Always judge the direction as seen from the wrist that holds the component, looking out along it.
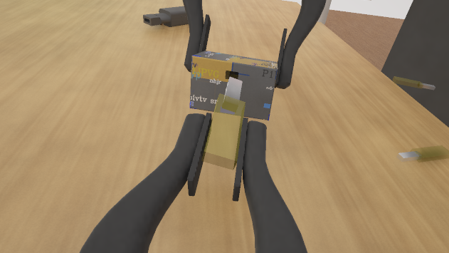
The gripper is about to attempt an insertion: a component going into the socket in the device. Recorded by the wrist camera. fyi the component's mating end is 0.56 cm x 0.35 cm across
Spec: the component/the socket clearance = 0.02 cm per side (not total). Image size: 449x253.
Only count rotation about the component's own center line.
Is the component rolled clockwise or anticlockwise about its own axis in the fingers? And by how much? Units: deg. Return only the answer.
14° clockwise
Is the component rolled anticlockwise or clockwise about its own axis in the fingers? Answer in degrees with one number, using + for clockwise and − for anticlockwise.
14
